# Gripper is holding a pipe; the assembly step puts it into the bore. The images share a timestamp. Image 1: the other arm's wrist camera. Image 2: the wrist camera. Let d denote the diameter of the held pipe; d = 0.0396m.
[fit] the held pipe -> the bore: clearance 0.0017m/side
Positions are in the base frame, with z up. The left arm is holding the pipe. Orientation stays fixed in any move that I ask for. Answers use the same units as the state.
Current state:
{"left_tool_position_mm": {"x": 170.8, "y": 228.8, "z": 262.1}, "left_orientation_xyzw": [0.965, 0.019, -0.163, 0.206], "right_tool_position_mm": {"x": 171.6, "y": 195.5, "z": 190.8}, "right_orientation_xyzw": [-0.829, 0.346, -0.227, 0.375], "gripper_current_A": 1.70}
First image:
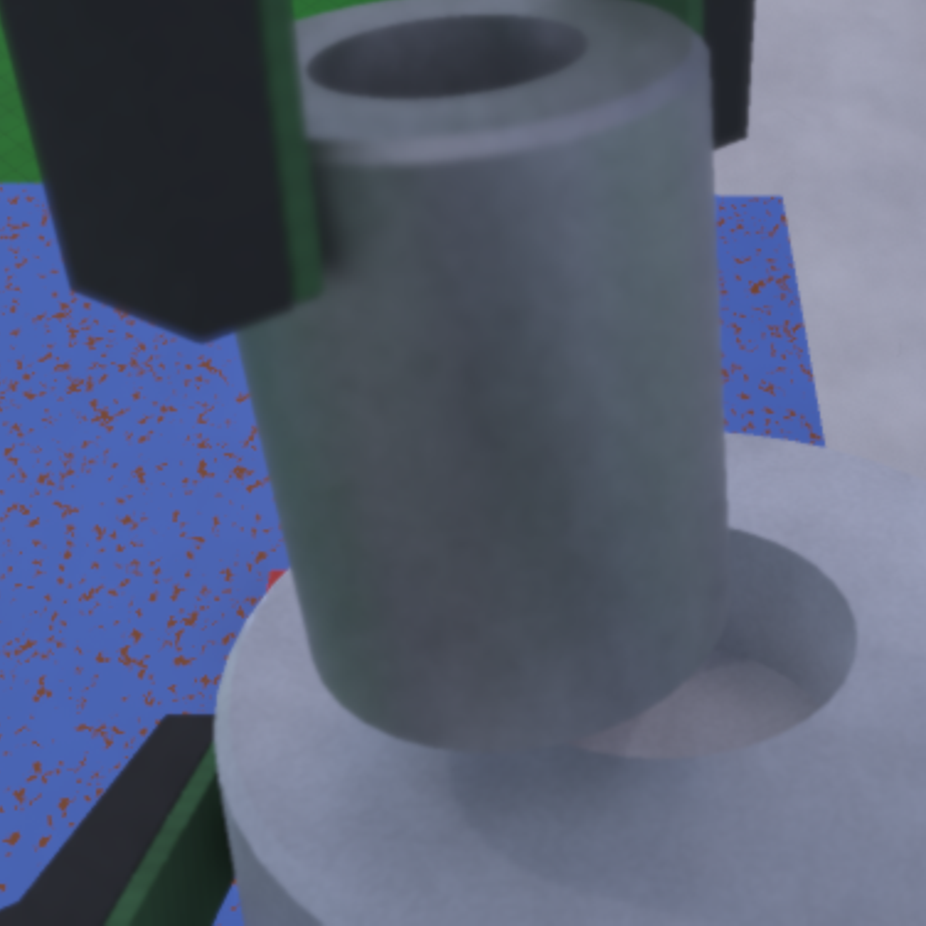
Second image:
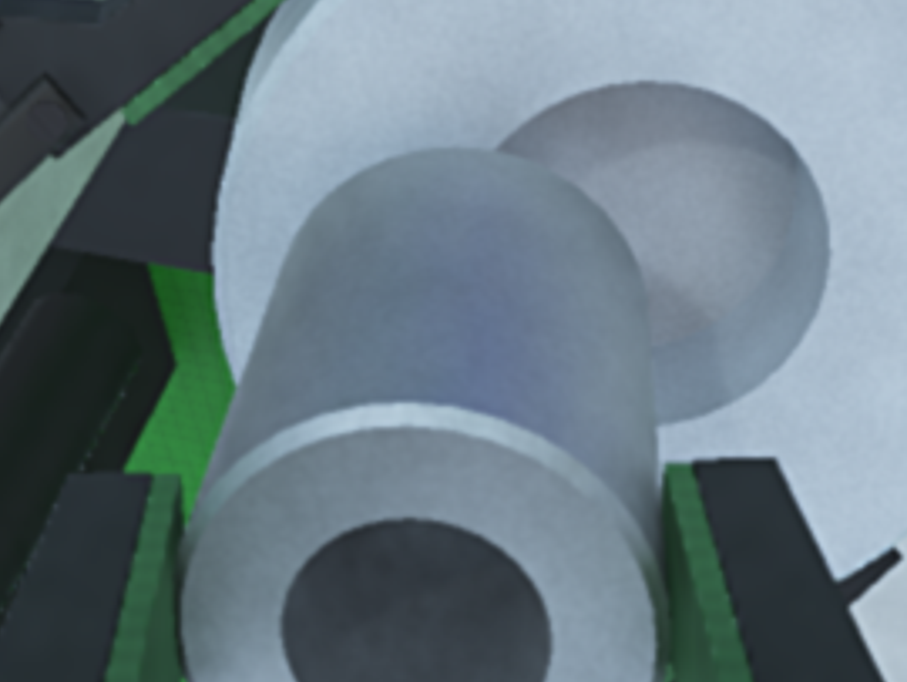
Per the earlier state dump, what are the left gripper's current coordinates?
{"x": 170.8, "y": 228.8, "z": 262.1}
